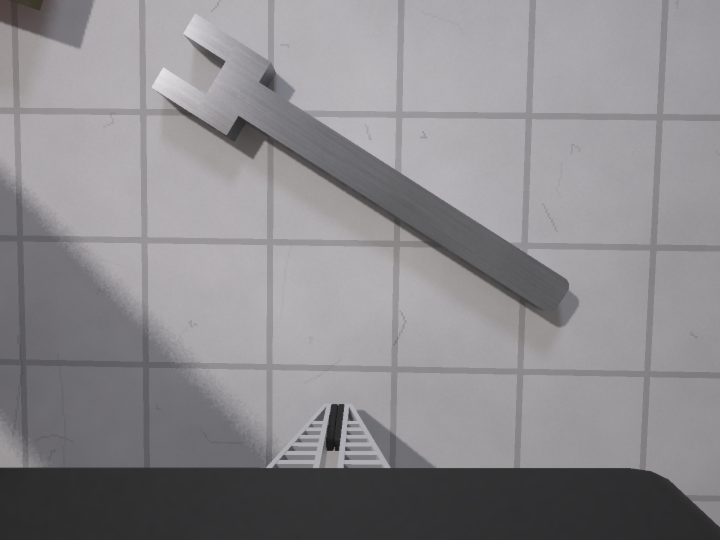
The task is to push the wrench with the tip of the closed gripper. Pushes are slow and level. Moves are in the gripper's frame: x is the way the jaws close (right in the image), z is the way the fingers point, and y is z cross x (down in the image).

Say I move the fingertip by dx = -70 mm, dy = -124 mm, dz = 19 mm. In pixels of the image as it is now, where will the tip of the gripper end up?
(133, 54)

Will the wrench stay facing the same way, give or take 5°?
Yes

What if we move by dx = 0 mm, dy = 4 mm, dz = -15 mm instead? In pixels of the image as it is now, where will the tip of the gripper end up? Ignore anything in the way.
(335, 445)

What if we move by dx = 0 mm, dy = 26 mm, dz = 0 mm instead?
(339, 472)
